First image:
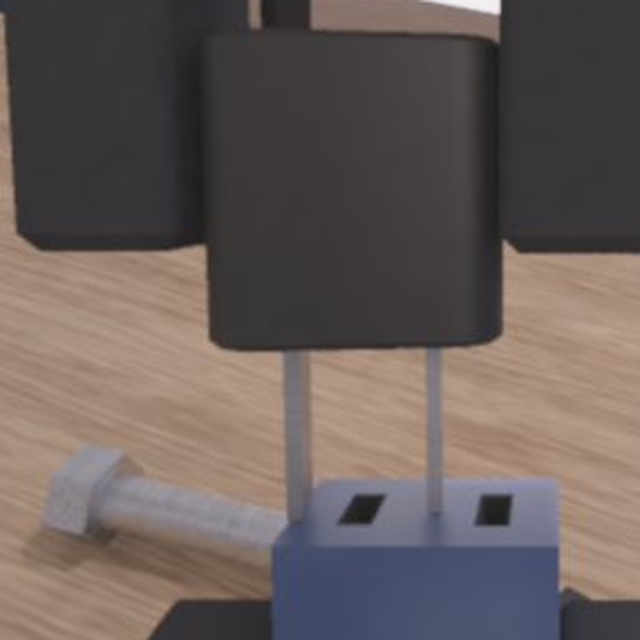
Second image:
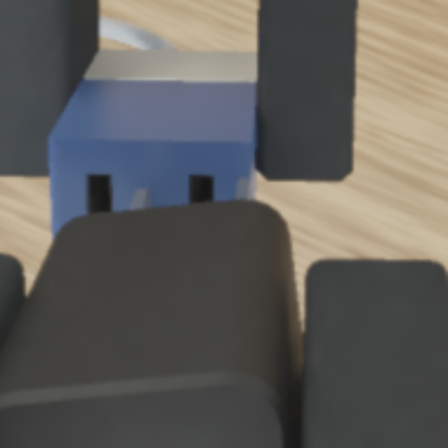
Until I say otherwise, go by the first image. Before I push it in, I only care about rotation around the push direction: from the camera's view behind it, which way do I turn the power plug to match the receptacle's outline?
Clockwise

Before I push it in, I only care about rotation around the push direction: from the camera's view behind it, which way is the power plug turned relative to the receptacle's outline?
Counterclockwise

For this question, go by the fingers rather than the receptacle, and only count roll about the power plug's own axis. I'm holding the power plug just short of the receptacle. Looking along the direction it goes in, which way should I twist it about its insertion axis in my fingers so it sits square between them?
Clockwise

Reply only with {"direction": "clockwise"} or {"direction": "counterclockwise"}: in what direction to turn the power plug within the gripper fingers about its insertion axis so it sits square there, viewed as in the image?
{"direction": "clockwise"}

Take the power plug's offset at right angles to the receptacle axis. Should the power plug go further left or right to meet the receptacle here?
right

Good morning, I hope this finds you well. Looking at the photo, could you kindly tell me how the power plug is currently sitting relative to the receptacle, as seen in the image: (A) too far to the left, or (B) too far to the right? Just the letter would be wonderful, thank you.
A
